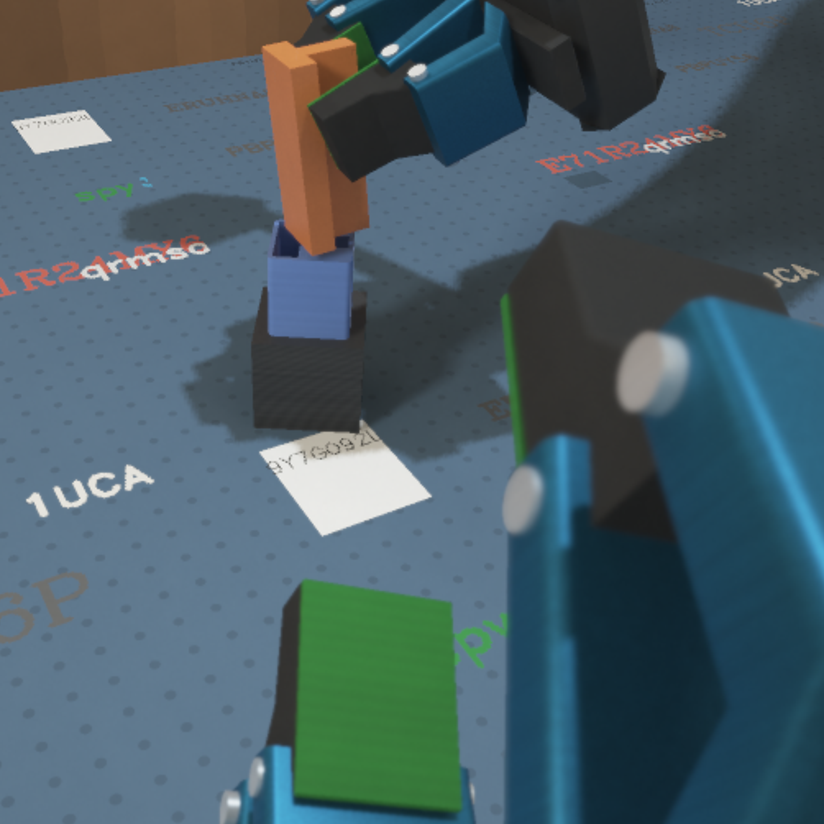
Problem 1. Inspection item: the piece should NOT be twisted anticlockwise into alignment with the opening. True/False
True

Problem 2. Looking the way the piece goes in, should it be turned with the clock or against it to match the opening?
With it

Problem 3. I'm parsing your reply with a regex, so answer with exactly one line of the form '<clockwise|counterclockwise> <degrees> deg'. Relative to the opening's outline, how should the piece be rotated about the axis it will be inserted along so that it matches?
clockwise 26 deg

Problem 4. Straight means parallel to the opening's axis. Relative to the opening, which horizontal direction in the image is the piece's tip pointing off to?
Right

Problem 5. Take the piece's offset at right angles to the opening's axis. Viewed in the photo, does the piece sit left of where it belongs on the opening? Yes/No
No
